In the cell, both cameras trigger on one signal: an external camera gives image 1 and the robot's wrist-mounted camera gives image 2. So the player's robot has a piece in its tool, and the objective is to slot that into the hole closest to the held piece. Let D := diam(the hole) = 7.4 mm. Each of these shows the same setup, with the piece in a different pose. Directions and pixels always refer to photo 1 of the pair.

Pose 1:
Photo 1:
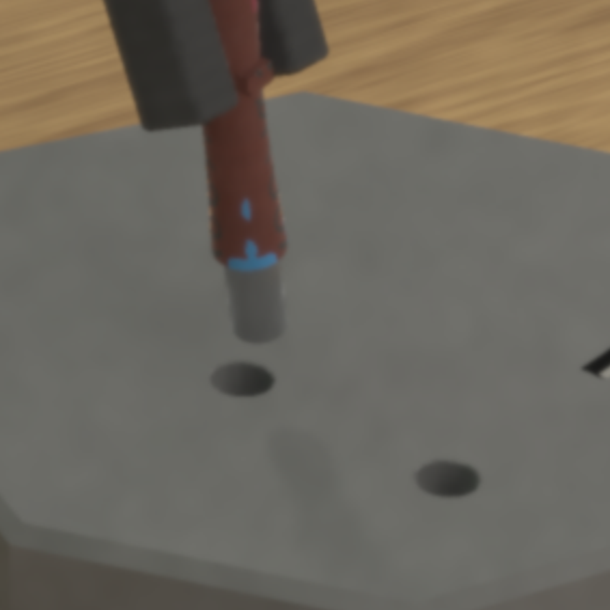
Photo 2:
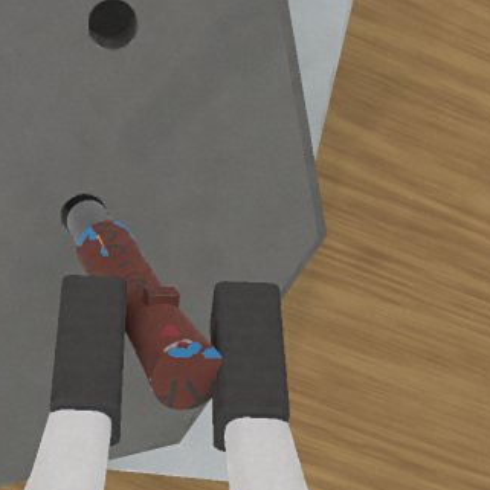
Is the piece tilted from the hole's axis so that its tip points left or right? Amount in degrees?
Right, 7 deg
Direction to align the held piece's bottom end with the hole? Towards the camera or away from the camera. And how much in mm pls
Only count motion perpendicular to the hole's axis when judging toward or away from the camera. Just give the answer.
Away, 1.2 mm
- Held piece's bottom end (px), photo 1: [259, 326]

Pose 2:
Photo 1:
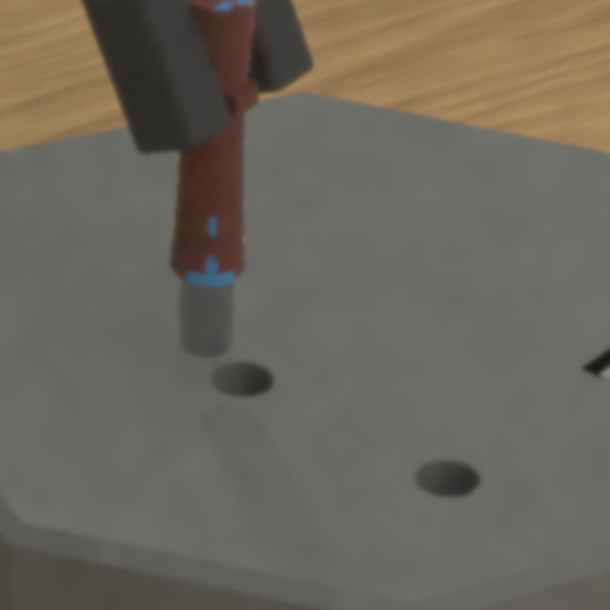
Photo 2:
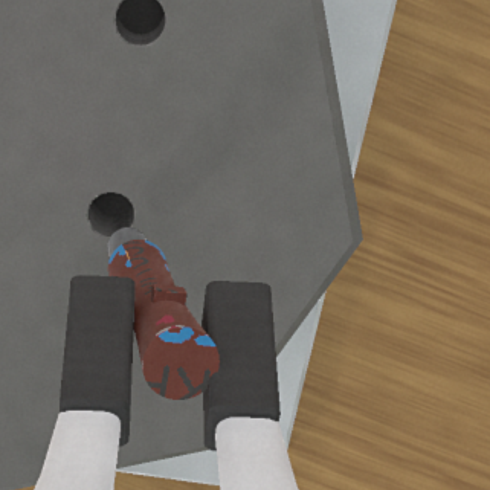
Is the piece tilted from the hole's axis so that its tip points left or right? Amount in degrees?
0 deg
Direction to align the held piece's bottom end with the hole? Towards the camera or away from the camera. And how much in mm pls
Away, 0.6 mm
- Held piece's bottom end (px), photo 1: [205, 340]

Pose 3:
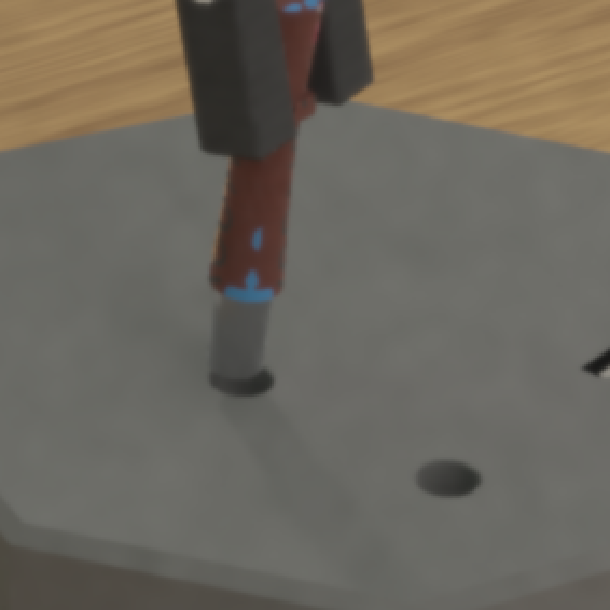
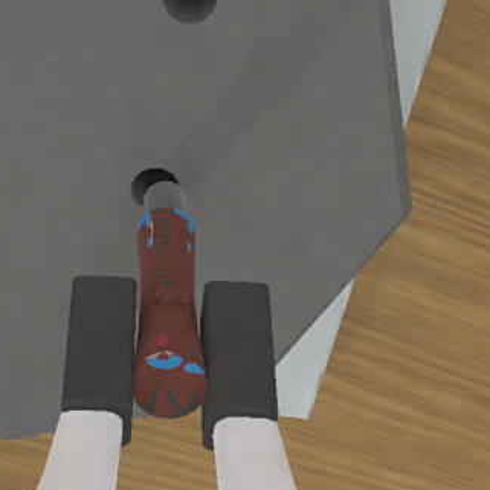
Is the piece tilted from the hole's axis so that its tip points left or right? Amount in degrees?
Left, 4 deg
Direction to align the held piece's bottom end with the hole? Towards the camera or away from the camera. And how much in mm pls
Away, 1.2 mm
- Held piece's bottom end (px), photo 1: [234, 364]

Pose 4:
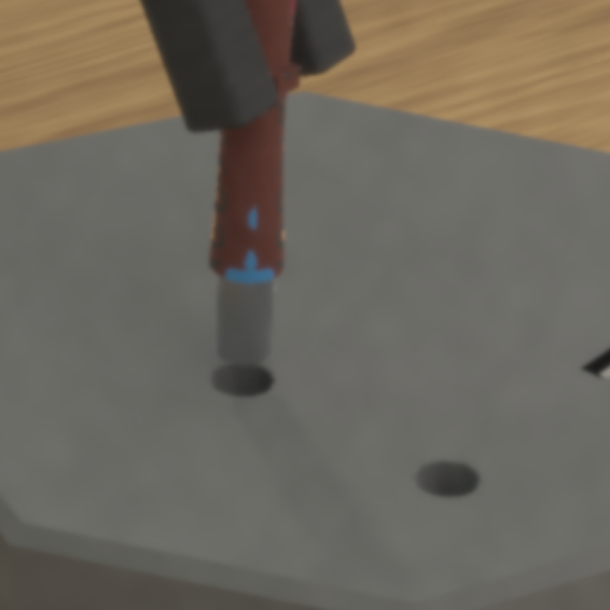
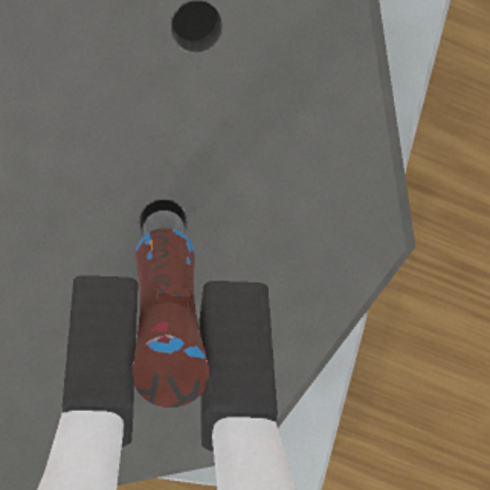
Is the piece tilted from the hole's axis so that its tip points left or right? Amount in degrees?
0 deg
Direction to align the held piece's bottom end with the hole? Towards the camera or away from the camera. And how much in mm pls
0.0 mm
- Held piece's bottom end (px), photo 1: [243, 350]

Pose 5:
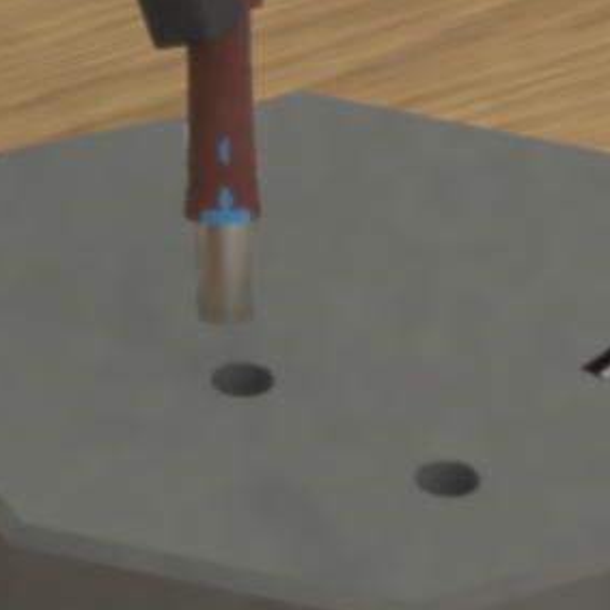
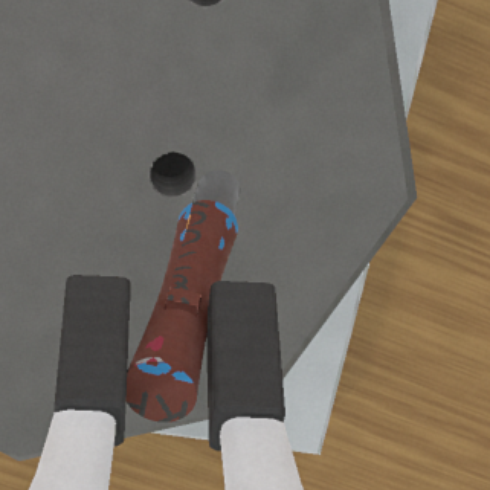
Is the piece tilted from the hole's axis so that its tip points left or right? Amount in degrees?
Right, 4 deg
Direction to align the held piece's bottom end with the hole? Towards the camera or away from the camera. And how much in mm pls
Away, 6.1 mm
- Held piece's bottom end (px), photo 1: [225, 316]
